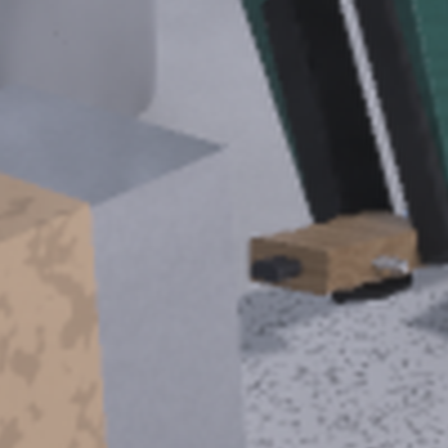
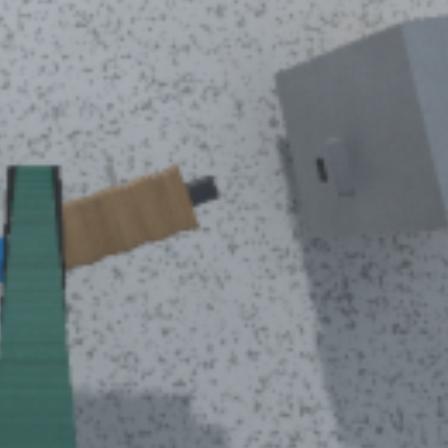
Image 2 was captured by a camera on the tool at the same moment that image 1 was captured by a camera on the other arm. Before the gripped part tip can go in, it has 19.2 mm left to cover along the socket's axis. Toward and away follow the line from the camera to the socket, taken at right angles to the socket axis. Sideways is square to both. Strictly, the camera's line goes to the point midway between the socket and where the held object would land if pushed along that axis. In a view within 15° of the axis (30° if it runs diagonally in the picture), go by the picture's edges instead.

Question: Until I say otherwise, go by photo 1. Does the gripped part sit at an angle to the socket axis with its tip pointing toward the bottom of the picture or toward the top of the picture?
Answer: Up
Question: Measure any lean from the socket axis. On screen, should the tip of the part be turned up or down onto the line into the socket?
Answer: down
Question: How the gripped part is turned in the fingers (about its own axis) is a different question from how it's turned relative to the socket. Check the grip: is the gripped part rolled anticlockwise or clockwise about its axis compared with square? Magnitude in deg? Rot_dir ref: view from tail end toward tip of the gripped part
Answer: Can't tell exactly from this view: somewhere between 14 deg anticlockwise and 52 deg anticlockwise. I'd look again from closer, or from another side.
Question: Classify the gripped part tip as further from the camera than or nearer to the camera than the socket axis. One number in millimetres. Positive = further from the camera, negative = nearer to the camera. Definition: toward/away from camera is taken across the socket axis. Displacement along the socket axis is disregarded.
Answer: -2.1
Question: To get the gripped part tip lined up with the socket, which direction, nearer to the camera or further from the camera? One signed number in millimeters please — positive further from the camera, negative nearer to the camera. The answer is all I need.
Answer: 2.1
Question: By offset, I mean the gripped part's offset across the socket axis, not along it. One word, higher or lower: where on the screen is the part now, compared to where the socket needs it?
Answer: higher
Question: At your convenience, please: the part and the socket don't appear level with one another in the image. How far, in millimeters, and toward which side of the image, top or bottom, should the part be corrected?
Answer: Toward the bottom, 2.2 mm
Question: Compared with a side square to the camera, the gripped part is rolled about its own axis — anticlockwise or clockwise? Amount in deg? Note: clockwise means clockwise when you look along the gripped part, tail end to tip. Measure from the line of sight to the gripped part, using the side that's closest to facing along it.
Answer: Can't tell exactly from this view: probably between 2 deg anticlockwise and 46 deg anticlockwise. A closer look or another angle would help.
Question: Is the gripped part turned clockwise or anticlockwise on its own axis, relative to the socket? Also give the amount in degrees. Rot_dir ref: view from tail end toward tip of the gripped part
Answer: Hard to tell from this view: probably between 16 deg clockwise and 23 deg anticlockwise. I'd look again from closer, or from another side.
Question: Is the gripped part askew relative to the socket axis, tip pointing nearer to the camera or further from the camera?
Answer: Nearer
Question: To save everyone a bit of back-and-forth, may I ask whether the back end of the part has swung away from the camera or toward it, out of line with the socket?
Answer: Away
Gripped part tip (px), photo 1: (263, 272)
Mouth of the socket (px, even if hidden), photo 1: (132, 362)
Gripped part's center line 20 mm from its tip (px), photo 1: (363, 247)
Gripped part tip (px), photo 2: (215, 186)
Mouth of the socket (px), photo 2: (321, 170)
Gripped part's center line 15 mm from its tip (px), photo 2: (123, 217)
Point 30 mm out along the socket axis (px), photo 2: (144, 203)
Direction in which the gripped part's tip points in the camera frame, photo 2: [0.95, -0.31, 0.02]
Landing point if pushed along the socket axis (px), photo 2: (328, 165)
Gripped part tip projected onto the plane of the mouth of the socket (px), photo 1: (135, 336)
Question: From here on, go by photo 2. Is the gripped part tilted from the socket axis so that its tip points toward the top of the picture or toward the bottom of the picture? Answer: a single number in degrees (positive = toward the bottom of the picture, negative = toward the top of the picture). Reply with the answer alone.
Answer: -8
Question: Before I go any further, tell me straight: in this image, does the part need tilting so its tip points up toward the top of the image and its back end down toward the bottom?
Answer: No
